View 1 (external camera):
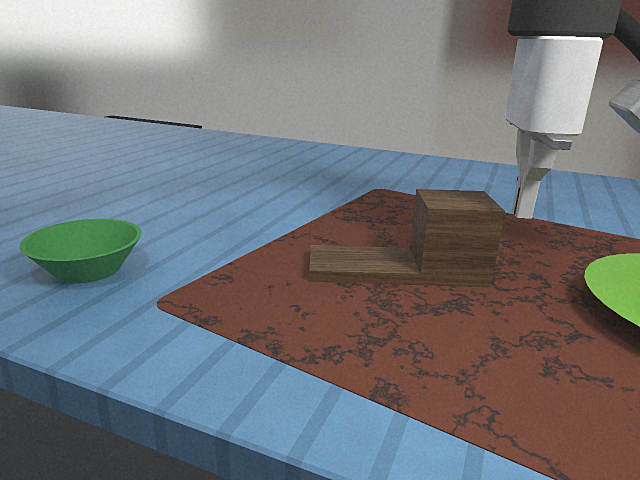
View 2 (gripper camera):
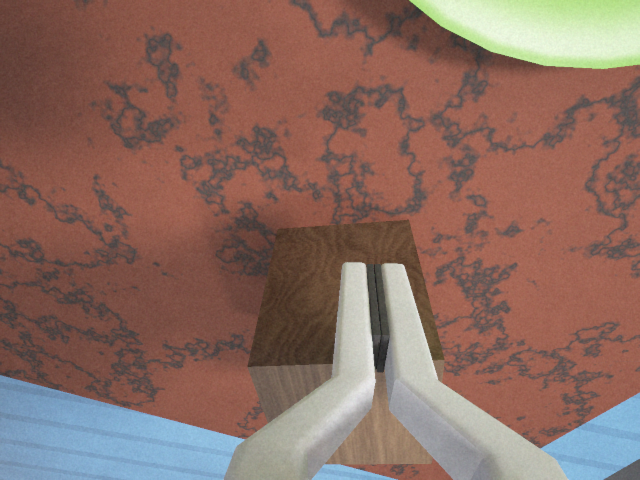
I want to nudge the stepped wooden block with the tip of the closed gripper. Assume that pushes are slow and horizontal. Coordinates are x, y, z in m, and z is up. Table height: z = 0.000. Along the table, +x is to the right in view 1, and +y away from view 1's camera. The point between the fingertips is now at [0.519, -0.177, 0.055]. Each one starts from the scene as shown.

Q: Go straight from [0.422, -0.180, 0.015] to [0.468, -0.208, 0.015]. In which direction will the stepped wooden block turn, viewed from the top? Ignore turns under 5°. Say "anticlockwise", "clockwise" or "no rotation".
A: anticlockwise

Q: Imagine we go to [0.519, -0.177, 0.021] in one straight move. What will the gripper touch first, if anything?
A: Nothing

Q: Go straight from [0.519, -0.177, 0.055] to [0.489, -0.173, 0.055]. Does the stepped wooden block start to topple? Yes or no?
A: No

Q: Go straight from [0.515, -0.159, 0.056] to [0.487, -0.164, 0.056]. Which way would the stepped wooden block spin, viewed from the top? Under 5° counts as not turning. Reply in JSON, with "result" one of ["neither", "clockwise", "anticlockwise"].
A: {"result": "neither"}

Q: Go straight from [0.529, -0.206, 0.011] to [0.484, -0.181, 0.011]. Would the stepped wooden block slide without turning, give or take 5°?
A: Yes
